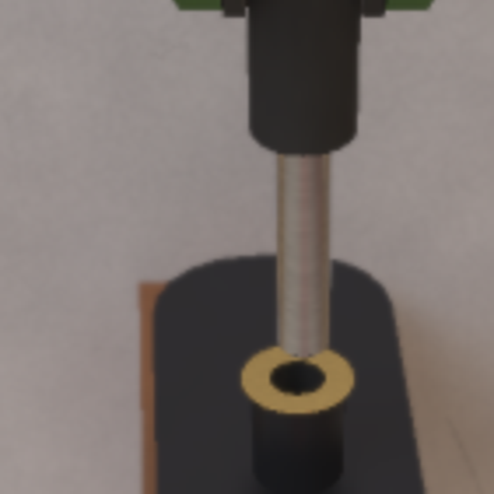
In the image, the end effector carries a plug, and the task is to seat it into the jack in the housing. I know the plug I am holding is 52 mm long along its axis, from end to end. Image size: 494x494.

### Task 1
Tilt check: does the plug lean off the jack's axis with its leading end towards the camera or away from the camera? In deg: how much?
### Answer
0 deg
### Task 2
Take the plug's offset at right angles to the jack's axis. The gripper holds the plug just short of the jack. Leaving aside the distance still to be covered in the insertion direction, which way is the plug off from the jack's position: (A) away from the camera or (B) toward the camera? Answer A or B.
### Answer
B
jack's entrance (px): (297,378)
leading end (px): (303,347)
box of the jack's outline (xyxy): [269, 361, 325, 395]
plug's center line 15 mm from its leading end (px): (303,167)
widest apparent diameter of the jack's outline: 56 px
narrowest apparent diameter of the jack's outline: 34 px
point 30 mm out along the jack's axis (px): (296,8)
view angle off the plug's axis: 55 deg
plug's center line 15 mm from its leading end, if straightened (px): (303,167)
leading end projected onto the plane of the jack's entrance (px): (303,403)
